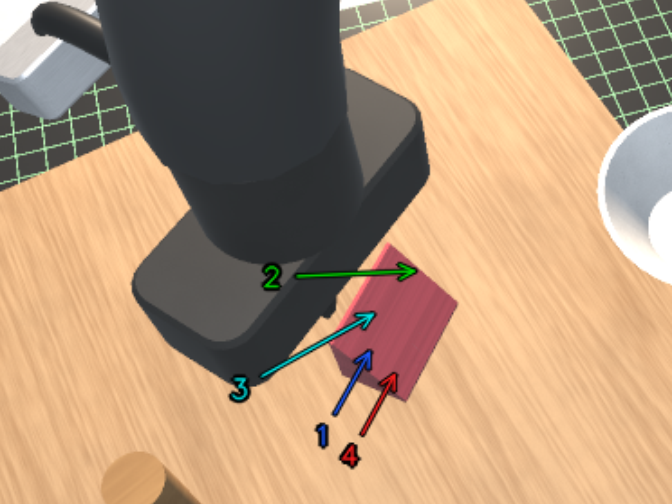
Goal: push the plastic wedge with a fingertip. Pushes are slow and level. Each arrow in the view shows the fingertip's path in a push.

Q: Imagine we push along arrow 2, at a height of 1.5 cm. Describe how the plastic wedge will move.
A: It slides, and turns clockwise by about 20° (seen from above).
